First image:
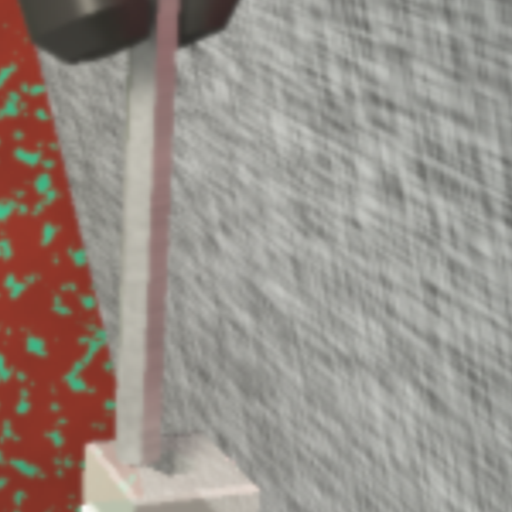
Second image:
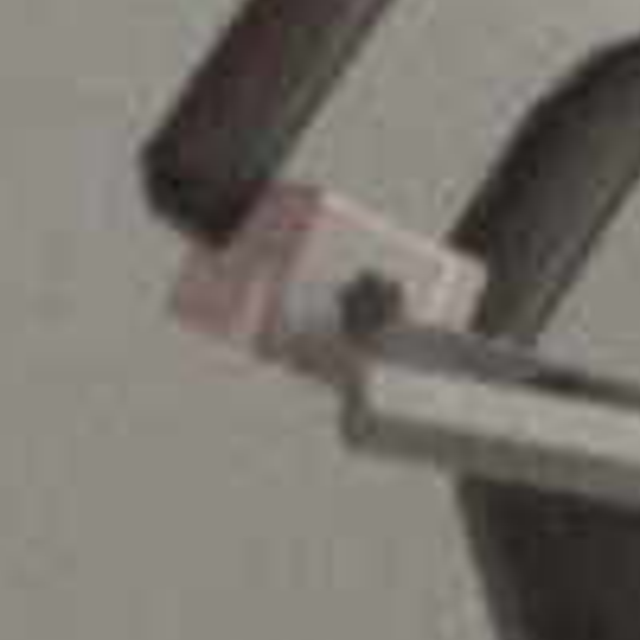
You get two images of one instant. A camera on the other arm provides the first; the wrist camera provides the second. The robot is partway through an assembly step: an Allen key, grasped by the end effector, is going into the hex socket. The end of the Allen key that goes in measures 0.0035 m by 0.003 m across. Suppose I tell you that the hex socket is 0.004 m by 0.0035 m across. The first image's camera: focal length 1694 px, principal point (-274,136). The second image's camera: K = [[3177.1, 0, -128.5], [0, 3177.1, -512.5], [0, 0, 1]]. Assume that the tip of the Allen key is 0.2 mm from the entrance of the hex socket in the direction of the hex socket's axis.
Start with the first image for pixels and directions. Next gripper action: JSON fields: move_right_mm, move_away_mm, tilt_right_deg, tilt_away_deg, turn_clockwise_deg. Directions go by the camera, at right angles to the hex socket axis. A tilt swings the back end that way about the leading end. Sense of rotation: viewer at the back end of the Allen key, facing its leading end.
{"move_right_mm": 2.5, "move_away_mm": 0.2, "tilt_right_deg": 1, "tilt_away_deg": 1, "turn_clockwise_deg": 15}
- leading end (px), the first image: (136,457)
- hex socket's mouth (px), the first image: (170,463)
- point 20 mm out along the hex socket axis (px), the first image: (189,210)
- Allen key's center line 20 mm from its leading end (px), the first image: (146,207)
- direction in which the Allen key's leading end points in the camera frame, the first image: [0.04, 0.95, 0.31]
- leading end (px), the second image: (405,346)
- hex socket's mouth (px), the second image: (371,309)
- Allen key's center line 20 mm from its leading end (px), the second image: (538,391)
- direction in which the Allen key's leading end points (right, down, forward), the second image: [-0.14, 0.16, 0.98]
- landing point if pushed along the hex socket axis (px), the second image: (404,345)
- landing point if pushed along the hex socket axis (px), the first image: (136,460)
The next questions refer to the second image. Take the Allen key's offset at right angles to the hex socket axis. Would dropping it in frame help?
No
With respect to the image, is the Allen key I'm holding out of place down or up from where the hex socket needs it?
down
